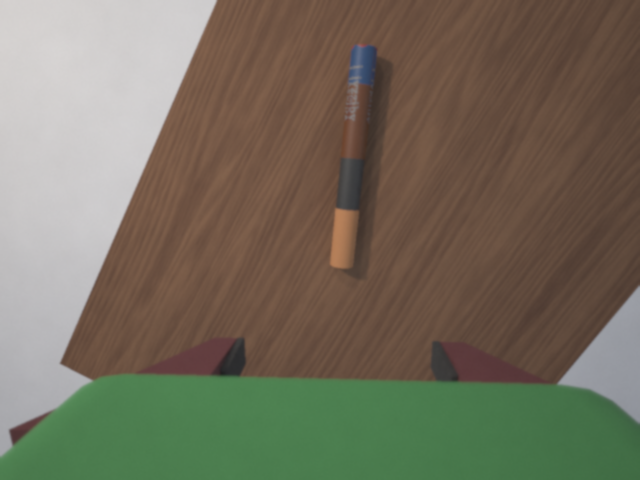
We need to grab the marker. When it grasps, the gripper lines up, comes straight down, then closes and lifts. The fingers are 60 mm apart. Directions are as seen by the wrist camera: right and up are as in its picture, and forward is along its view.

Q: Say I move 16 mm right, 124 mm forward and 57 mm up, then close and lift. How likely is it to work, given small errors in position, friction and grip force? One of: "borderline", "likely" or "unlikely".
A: likely

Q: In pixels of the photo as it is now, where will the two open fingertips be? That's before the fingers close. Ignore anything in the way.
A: [308, 209] and [396, 209]

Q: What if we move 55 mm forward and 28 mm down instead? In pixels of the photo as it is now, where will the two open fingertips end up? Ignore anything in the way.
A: [270, 370] and [394, 373]

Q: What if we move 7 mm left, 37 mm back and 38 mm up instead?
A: [176, 232] and [451, 233]
